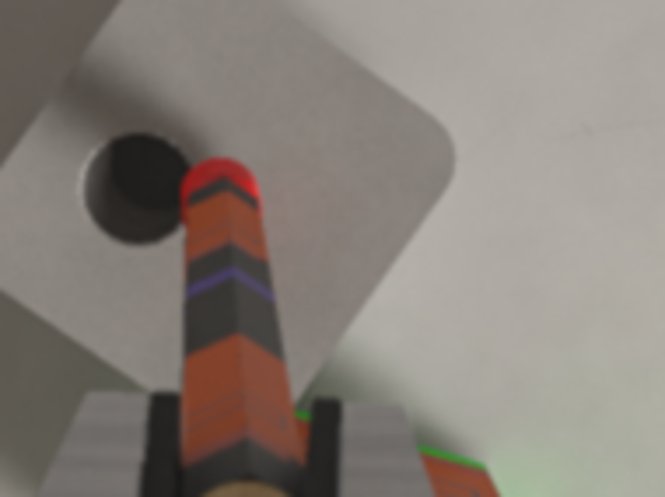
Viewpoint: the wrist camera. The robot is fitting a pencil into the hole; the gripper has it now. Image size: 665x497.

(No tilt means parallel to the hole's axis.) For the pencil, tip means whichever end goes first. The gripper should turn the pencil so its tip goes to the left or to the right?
So the tip goes to the right.
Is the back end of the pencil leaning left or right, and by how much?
Right, 2°
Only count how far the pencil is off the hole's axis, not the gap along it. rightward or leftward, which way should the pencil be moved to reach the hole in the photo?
leftward
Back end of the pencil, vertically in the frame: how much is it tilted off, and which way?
7°, down
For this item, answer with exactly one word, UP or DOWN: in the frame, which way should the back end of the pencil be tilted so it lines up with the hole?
UP
